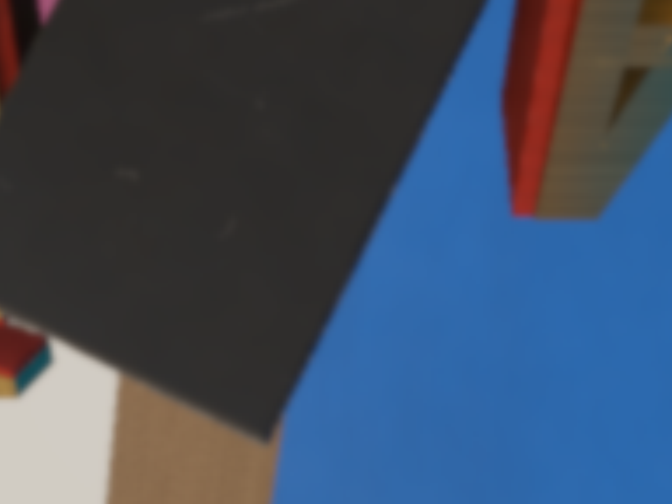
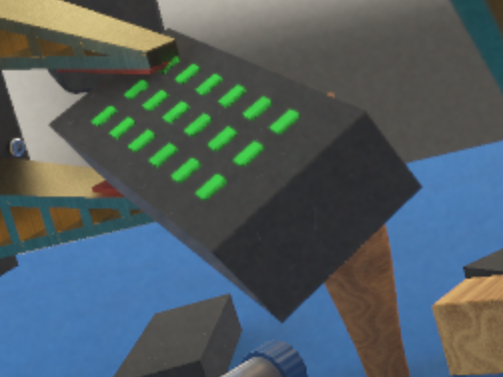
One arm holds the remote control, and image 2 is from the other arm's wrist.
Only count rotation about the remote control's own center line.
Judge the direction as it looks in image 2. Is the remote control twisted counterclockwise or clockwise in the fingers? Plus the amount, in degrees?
Counterclockwise, 27 degrees
